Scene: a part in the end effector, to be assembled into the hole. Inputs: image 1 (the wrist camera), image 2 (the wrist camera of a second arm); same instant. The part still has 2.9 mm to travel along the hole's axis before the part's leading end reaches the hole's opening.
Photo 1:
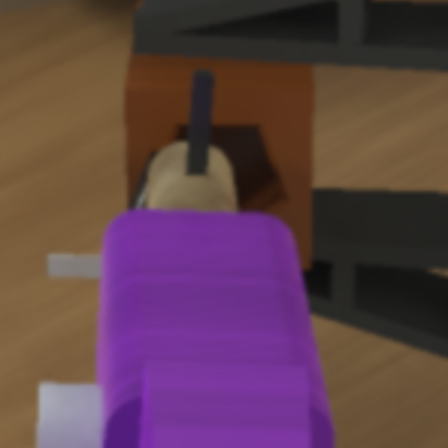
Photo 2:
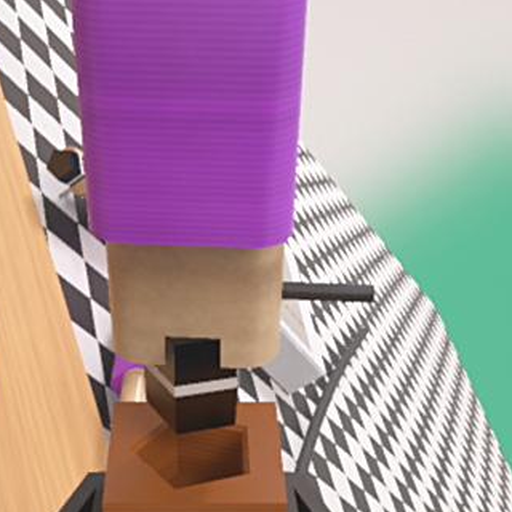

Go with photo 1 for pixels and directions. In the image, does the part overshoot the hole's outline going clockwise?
Yes.
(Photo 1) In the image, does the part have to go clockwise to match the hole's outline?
No.
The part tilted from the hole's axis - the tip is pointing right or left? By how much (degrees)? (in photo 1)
left, 4°
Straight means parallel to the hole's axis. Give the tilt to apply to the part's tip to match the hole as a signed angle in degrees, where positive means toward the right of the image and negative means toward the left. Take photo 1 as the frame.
+4°
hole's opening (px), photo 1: (219, 181)
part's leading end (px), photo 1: (182, 193)
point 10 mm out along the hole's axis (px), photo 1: (217, 232)
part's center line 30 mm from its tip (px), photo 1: (200, 374)
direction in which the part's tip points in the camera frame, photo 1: [-0.03, -0.50, 0.87]
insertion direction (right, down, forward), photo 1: [0.04, -0.50, 0.87]
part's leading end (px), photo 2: (196, 405)
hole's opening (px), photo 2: (194, 449)
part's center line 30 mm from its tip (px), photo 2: (193, 87)
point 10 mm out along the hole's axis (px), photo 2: (194, 356)
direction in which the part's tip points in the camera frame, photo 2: [0.01, 0.76, 0.65]
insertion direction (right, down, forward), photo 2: [0.00, 0.81, 0.59]
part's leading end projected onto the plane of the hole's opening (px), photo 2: (196, 430)
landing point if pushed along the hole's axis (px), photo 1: (183, 179)
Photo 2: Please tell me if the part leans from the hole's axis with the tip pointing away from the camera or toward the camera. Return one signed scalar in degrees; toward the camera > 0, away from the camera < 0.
-4
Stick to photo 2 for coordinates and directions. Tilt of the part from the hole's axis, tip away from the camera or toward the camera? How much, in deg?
away, 4°
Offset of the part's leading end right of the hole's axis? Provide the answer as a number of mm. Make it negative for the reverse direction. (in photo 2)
0.1
